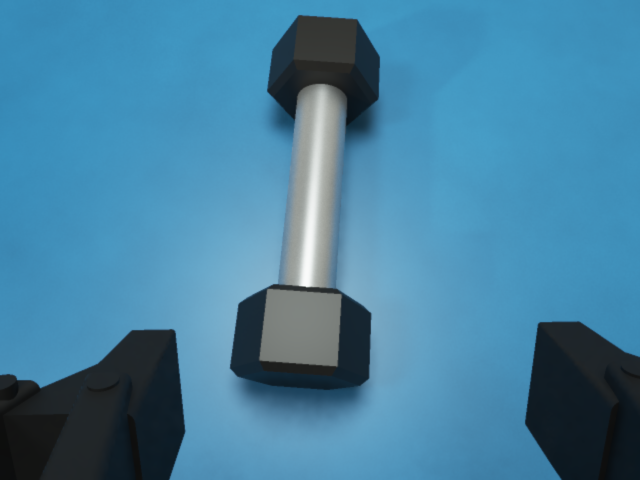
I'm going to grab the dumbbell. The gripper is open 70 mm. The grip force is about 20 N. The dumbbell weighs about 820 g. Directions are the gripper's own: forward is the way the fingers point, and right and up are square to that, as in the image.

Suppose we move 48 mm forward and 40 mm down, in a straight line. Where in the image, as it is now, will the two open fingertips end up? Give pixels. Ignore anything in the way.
(226, 409) and (452, 404)

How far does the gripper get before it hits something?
All the way
